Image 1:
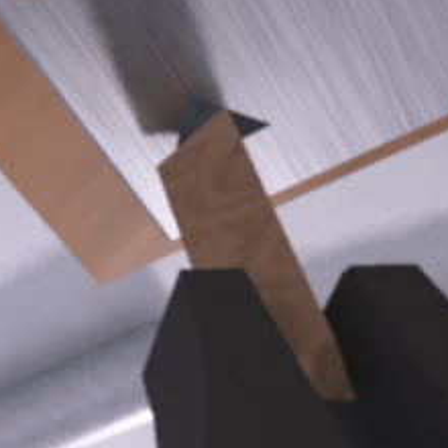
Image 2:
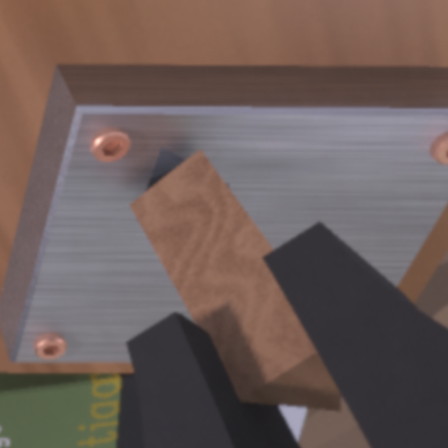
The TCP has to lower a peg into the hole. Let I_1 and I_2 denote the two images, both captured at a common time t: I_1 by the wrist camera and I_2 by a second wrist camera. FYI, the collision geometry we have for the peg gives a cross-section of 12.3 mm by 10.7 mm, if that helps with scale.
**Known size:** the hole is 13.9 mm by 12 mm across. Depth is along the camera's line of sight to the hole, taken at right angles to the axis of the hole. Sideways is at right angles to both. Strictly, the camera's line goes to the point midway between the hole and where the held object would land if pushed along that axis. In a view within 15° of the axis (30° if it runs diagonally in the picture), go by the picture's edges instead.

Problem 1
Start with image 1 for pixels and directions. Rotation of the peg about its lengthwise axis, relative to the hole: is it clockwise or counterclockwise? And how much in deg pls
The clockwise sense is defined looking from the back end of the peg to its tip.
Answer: 38 degrees clockwise
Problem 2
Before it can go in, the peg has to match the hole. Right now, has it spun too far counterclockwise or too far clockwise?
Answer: clockwise
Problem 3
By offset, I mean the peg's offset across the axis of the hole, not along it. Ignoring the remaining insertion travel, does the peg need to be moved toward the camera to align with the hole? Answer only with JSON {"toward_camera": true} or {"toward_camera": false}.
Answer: {"toward_camera": true}
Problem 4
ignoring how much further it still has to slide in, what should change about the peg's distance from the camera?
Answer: make it closer
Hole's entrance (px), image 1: [209, 131]
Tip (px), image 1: [210, 147]
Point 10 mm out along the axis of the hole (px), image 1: [235, 180]
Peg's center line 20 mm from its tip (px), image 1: [257, 259]
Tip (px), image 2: [179, 190]
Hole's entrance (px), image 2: [175, 185]
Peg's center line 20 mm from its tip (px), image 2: [239, 283]
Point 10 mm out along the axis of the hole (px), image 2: [201, 230]
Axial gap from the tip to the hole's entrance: 2.3 mm
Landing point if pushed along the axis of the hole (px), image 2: [173, 180]
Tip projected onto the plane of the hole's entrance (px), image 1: [204, 137]
